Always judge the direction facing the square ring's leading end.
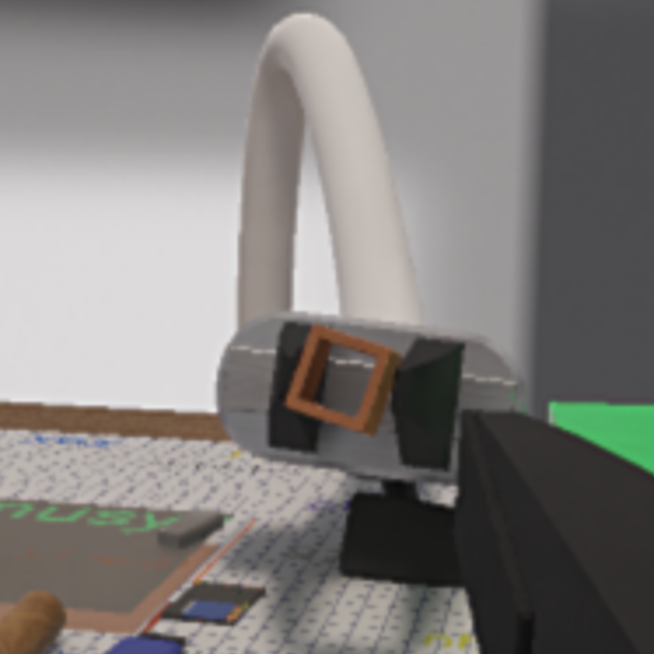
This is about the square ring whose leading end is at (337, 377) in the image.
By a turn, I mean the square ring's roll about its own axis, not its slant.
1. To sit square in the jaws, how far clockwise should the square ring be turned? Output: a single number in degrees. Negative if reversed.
-12

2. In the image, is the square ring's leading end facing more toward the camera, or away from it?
toward
